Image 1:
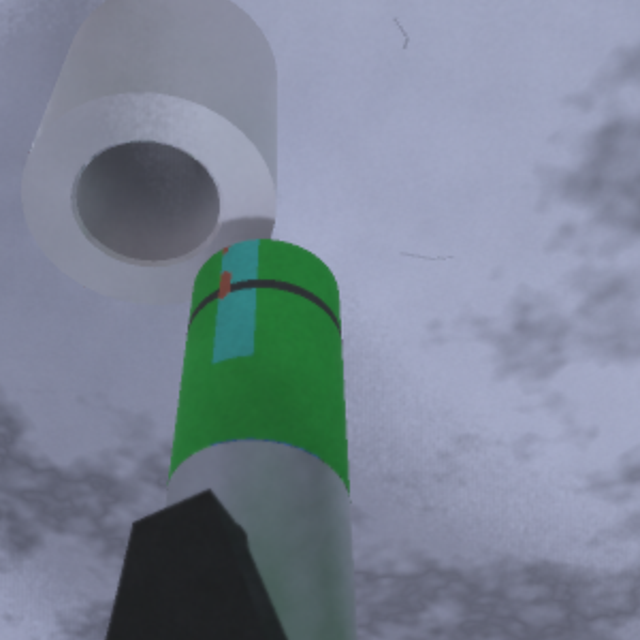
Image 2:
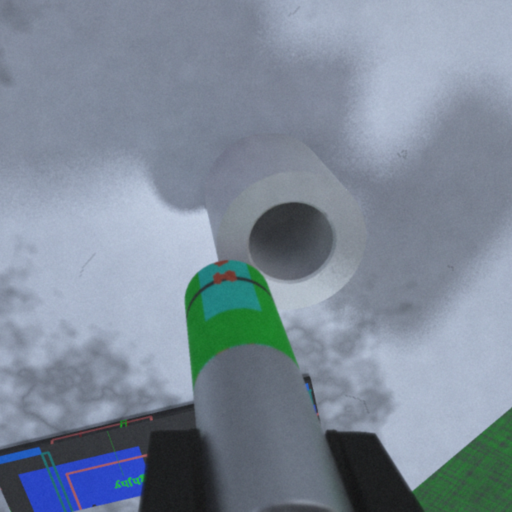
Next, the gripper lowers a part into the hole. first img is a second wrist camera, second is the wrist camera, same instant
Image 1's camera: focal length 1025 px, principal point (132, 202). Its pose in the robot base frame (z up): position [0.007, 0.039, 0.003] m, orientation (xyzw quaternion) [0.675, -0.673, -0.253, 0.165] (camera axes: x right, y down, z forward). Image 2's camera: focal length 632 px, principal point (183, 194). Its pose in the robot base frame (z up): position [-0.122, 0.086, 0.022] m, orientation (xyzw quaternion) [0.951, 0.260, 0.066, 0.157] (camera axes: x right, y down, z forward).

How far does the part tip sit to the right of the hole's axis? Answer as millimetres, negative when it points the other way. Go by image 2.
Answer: -17.1
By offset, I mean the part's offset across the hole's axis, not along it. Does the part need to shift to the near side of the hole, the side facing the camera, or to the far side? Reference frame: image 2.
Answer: near
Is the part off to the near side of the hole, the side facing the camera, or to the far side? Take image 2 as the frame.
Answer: far
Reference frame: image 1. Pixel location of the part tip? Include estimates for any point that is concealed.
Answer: (265, 295)
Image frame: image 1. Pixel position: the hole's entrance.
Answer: (147, 206)
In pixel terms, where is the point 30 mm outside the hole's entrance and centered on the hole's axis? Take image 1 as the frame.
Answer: (116, 367)
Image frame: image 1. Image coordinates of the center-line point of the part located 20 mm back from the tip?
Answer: (260, 411)
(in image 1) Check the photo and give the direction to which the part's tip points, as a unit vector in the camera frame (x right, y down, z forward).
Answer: [0.13, -0.57, 0.81]
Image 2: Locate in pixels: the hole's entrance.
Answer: (291, 243)
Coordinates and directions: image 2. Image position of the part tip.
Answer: (227, 298)
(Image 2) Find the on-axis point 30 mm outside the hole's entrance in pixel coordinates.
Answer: (326, 312)
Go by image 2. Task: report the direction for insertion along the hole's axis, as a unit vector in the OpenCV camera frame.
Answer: [-0.04, -0.33, 0.94]
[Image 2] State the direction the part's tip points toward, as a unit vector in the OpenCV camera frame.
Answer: [-0.04, -0.32, 0.95]
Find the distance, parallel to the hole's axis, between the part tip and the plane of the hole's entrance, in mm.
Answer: 7.3 mm
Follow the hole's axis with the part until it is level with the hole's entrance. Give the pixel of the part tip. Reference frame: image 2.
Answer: (223, 282)
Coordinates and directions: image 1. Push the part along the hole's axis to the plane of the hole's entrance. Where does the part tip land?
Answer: (266, 260)
